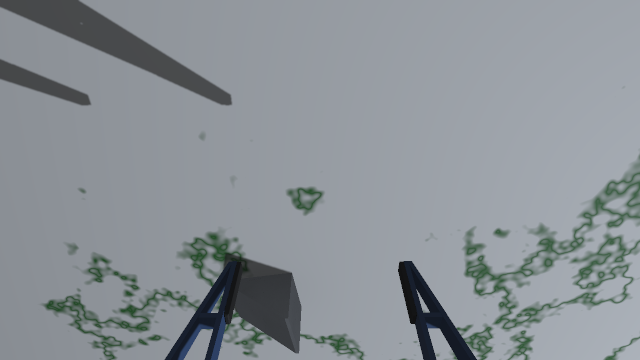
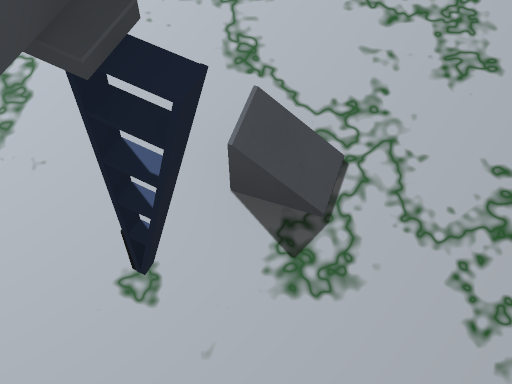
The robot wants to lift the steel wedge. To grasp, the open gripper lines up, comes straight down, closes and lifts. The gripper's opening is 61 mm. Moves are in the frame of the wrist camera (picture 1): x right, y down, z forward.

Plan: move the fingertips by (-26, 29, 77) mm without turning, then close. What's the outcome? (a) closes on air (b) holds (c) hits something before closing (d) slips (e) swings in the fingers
a
